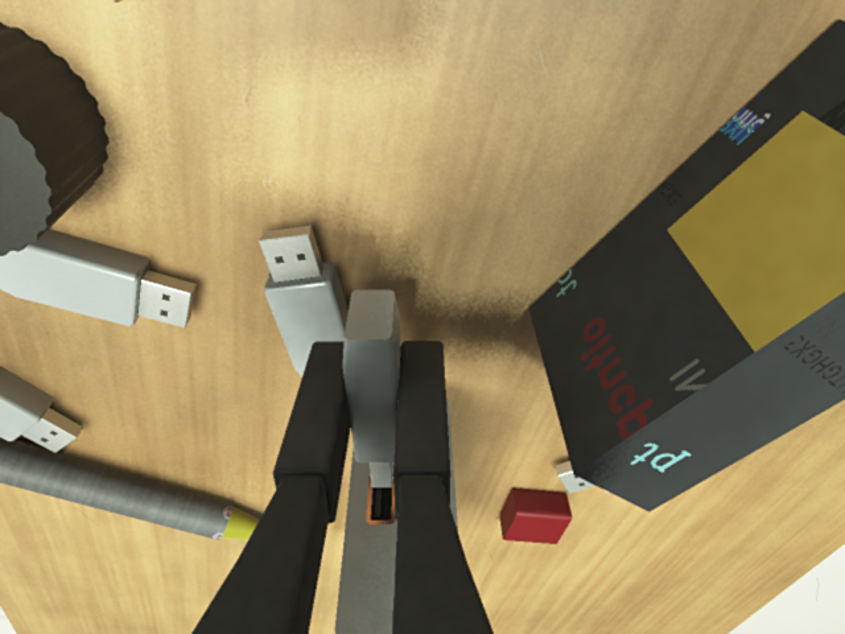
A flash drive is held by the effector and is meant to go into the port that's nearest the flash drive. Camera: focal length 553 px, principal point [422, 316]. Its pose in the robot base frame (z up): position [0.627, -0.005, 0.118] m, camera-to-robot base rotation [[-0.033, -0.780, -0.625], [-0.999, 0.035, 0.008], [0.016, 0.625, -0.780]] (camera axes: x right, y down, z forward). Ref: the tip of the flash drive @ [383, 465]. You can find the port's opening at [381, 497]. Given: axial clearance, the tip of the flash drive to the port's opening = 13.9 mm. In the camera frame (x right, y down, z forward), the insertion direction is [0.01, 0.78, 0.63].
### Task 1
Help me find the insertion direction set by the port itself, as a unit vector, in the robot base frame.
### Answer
[-1.00, 0.03, 0.00]
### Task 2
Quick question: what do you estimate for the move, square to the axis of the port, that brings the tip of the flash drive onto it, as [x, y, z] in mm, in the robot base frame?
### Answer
[0.0, 1.1, -0.7]
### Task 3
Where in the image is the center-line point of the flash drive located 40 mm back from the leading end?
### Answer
[372, 333]
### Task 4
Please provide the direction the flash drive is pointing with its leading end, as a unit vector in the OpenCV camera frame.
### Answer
[0.01, 0.78, 0.63]
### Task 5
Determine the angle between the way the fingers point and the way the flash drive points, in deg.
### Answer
82 degrees
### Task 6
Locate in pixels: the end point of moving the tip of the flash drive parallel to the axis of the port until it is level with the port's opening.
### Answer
[386, 500]
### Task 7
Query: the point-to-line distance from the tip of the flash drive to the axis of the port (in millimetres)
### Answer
1.3 mm
